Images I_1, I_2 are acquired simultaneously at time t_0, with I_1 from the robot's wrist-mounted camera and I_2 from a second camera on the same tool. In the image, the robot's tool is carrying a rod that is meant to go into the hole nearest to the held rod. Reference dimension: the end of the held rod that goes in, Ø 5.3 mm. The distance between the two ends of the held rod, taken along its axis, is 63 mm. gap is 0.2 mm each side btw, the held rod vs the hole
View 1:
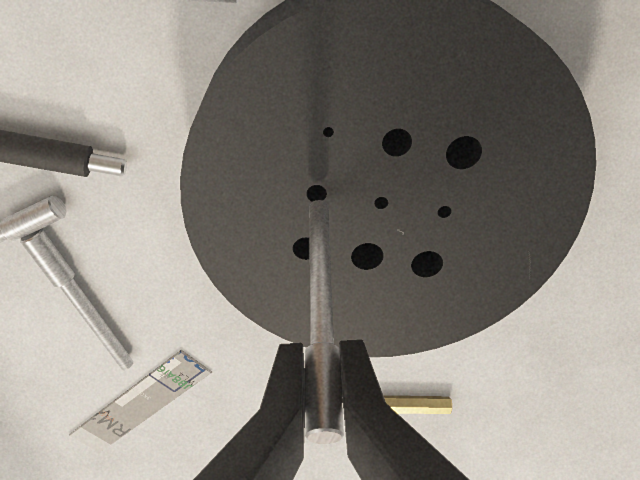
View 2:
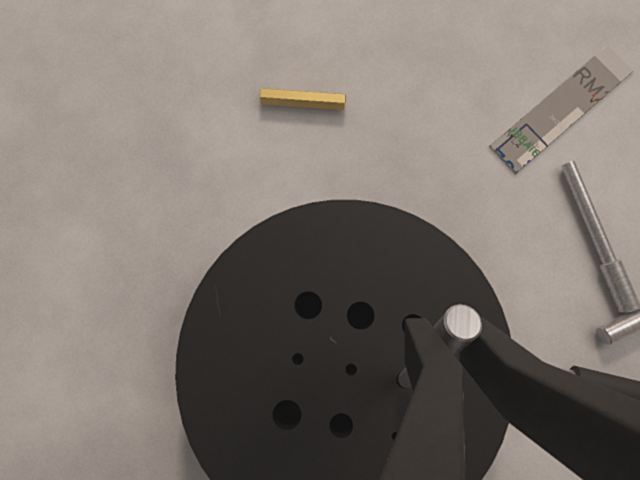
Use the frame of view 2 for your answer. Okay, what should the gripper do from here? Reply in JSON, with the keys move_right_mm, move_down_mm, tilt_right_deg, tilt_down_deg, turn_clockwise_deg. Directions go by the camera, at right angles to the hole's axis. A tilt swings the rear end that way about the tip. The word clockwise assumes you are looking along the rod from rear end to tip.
{"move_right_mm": 0.5, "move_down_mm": 1.0, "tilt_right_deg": 0, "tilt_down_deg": 18, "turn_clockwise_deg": 0}
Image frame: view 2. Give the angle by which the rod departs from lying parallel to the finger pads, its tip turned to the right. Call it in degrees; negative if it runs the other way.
-1
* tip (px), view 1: [318, 206]
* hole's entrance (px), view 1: [316, 193]
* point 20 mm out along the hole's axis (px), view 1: [318, 231]
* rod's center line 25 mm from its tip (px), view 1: [320, 282]
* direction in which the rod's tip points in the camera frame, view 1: [-0.02, -0.78, 0.63]
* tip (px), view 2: [406, 379]
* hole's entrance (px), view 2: [404, 380]
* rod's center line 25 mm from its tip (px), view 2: [423, 362]
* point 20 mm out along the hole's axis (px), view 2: [417, 389]
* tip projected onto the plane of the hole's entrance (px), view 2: [403, 377]
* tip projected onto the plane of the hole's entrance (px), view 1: [318, 196]
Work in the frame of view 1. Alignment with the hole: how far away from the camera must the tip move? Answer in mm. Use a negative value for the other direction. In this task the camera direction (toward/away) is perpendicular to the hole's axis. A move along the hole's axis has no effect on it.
-1.0
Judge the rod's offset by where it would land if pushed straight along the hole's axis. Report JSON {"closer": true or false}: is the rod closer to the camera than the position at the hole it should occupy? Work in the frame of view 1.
{"closer": false}
